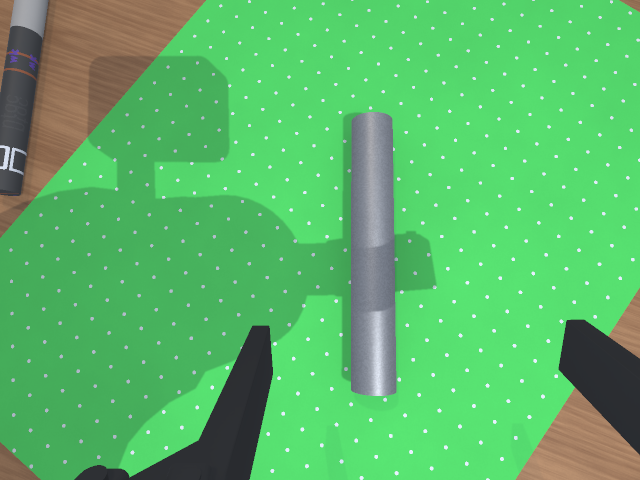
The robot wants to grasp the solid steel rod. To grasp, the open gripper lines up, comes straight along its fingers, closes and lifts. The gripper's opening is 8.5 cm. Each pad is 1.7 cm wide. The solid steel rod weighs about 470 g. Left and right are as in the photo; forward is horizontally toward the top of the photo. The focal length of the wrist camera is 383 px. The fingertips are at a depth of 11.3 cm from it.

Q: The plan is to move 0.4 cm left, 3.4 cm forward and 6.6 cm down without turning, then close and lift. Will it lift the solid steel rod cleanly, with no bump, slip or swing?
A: No.
